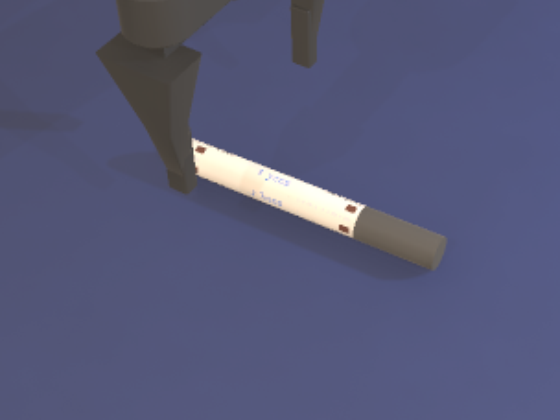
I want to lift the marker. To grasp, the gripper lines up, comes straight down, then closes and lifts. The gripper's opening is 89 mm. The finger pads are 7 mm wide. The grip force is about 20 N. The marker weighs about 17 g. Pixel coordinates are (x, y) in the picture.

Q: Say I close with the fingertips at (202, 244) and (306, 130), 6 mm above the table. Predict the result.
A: It's held firmly, and lifts cleanly.
